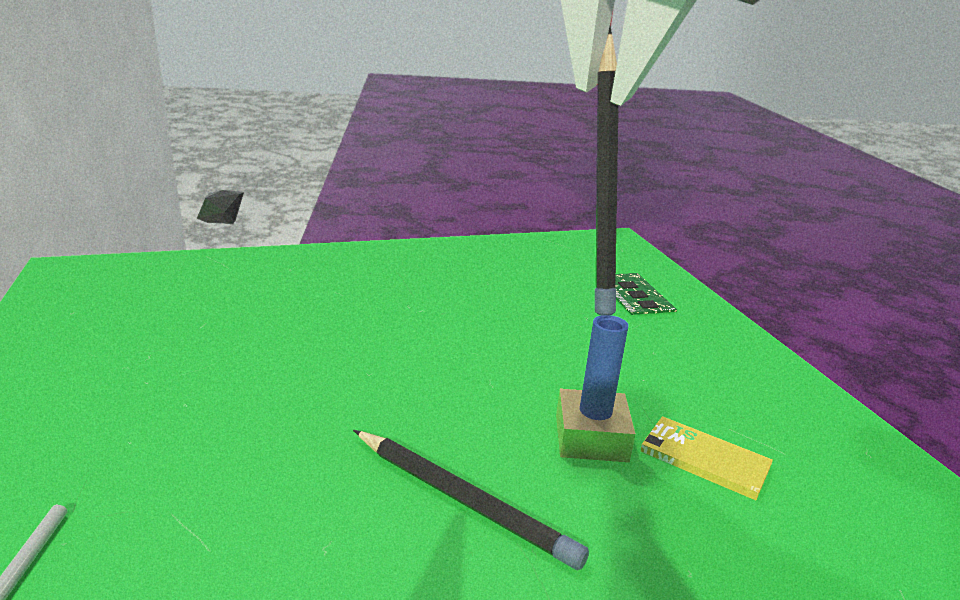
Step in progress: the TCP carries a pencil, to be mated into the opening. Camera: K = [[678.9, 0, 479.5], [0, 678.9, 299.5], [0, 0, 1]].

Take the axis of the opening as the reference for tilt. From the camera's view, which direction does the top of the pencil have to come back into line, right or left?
Right
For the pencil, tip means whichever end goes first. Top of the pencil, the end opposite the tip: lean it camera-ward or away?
Camera-ward
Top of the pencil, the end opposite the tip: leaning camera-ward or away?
Away
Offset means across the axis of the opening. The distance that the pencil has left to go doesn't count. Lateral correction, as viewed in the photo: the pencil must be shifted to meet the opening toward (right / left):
Right
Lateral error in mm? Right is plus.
-2.9 mm
